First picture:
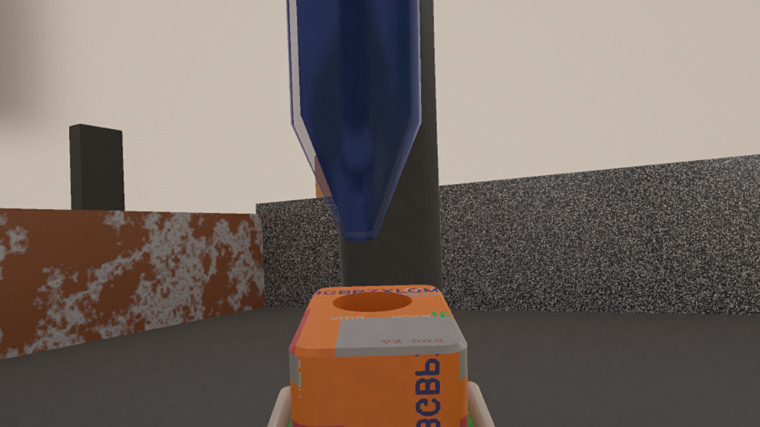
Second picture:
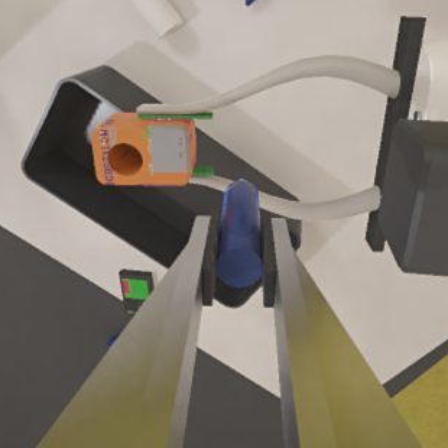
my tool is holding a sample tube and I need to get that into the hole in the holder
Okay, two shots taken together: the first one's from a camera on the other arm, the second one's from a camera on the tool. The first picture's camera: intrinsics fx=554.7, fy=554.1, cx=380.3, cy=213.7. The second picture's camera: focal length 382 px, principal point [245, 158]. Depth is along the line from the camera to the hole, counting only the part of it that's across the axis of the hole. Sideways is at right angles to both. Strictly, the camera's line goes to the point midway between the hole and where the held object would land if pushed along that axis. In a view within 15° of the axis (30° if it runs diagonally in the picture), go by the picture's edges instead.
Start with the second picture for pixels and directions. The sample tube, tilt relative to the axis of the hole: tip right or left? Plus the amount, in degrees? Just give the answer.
0°

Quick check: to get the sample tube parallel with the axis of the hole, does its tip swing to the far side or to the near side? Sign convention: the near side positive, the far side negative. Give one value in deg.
0
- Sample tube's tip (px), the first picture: [359, 239]
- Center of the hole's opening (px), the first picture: [372, 301]
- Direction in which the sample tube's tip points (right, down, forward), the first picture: [0.02, 1.00, 0.10]
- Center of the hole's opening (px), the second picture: [125, 159]
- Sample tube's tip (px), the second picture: [242, 182]
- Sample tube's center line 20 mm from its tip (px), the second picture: [241, 210]
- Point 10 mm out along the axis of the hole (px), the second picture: [117, 169]
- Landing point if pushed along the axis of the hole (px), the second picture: [242, 163]

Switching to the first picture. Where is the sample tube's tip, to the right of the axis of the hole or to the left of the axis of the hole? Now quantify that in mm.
1.3 mm left
